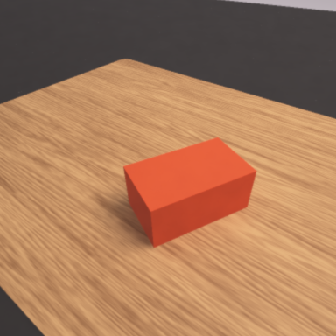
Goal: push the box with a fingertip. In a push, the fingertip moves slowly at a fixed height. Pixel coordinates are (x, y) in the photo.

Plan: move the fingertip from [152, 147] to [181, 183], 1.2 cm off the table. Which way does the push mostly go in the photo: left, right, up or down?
down

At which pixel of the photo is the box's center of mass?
[188, 187]

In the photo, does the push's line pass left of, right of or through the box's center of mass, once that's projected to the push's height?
Through it

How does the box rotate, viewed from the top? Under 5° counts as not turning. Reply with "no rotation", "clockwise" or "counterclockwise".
no rotation
